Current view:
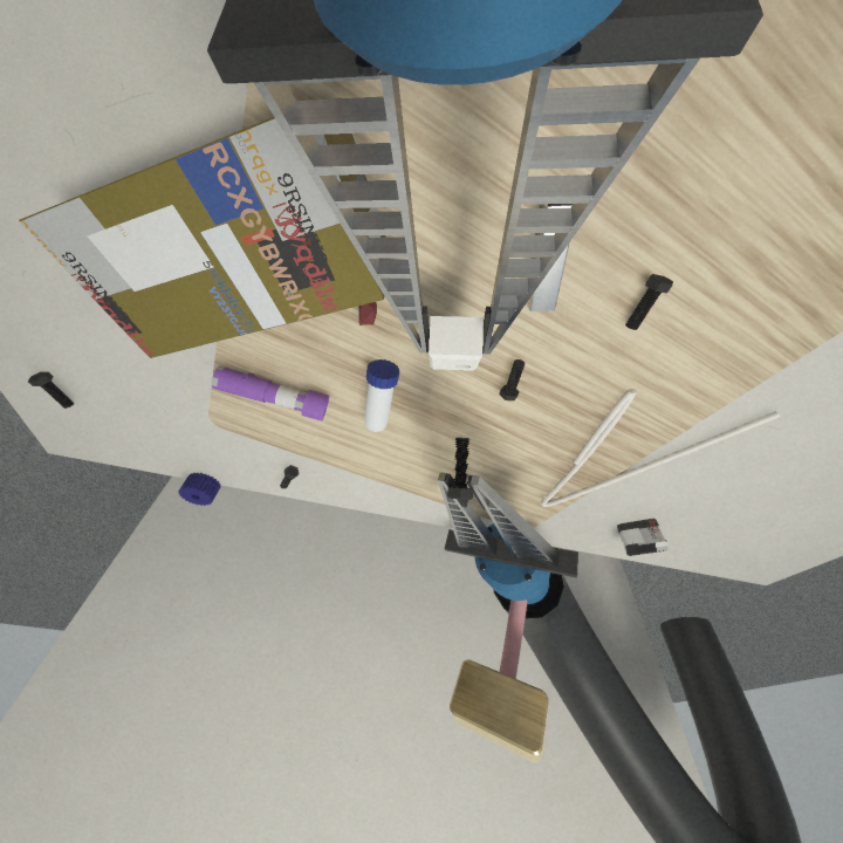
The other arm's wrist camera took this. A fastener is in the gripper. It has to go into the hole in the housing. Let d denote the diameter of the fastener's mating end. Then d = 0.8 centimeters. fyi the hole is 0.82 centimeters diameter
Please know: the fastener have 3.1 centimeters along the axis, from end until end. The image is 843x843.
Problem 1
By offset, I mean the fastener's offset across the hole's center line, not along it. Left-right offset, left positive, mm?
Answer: -1 mm

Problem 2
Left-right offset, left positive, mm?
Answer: -1 mm

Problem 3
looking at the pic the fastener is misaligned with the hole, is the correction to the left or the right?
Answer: to the left
